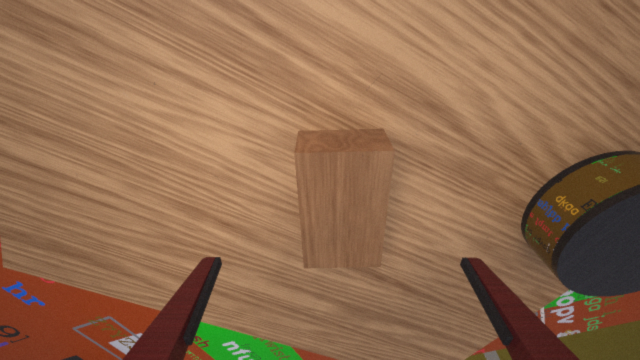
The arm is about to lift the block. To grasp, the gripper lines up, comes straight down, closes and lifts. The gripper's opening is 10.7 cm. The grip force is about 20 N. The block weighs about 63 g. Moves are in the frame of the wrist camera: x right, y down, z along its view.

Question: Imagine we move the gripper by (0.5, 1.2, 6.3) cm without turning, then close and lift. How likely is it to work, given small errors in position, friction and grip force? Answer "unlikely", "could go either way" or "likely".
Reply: could go either way
